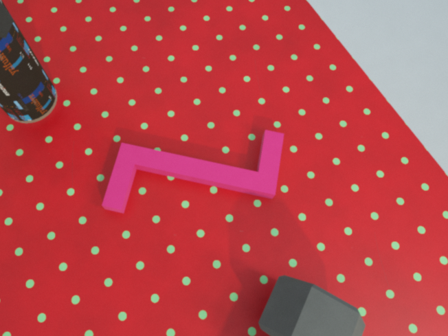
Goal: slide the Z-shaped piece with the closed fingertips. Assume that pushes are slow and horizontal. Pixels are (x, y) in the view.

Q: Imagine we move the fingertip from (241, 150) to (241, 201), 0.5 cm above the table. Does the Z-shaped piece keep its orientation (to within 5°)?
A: No.
